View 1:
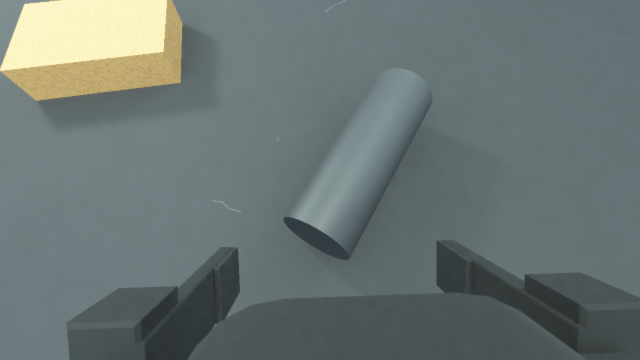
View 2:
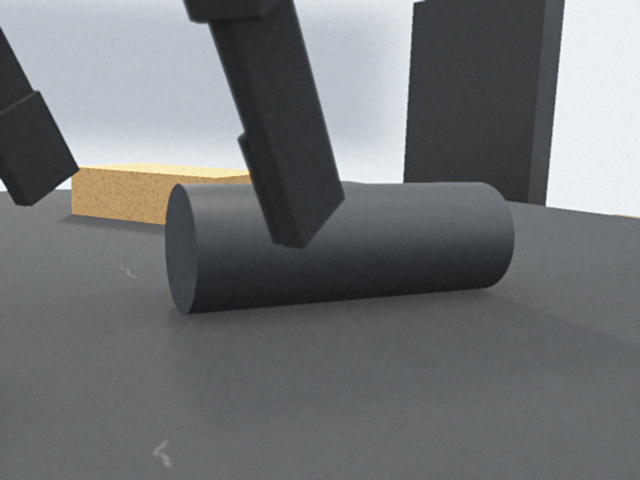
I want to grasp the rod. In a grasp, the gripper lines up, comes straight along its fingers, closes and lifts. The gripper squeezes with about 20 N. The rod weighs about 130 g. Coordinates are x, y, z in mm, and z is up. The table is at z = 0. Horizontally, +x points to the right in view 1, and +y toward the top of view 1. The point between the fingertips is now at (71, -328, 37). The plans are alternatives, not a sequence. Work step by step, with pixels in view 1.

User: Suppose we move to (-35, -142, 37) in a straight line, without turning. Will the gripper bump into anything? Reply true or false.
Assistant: Path of the gripper's tip: (338, 266) to (184, 1)
Height above the table: 37 mm to 37 mm
After 52 mm, a finger hits the rod at (374, 190).
Answer: true

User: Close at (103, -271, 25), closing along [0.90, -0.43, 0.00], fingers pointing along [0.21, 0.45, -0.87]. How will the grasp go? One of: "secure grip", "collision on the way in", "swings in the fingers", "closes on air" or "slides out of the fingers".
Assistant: Open fingertips: (320, 139) and (469, 198)
Their height above the table: 25 mm
Way in: clear.
The fingers overlap it by 23 mm from their tips.
Width at the pads: 39 mm
Once gripped, the pads press on it head-on.
Weight: about 130 g
Center of mass: (364, 157)
The pads can hold that.
Answer: secure grip

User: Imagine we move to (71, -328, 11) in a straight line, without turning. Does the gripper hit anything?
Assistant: Path of the gripper's tip: (338, 266) to (335, 275)
Height above the table: 37 mm to 11 mm
Nothing is in the way.
Answer: No

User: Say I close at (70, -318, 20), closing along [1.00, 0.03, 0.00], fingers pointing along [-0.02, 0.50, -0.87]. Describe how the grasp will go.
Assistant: Open fingertips: (248, 255) and (421, 249)
Their height above the table: 20 mm
Way in: clear.
The fingers overlap it by 14 mm from their tips.
They meet a corner or a slope.
That's too steep for friction to hold.
Answer: It slips out as the fingers close.

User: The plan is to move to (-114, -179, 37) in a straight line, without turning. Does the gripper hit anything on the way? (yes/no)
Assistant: Path of the gripper's tip: (338, 266) to (53, 37)
Height above the table: 37 mm to 37 mm
After 46 mm, a finger hits the rod at (356, 222).
Answer: yes

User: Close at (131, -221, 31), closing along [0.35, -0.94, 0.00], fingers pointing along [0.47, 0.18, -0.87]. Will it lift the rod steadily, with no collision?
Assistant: Open fingertips: (396, 45) and (467, 151)
Their height above the table: 31 mm
Way in: clear.
The fingers overlap it by 17 mm from their tips.
They meet a corner or a slope.
That's too steep for friction to hold.
Answer: No.

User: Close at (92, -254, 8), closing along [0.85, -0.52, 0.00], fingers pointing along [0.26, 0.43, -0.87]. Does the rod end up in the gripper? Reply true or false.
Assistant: Open fingertips: (307, 127) and (430, 190)
Their height above the table: 8 mm
Way in: clear.
The fingers overlap it by 44 mm from their tips.
Width at the pads: 40 mm
Once gripped, the pads press on it head-on.
Weight: about 130 g
Center of mass: (364, 157)
The pads can hold that.
Answer: true
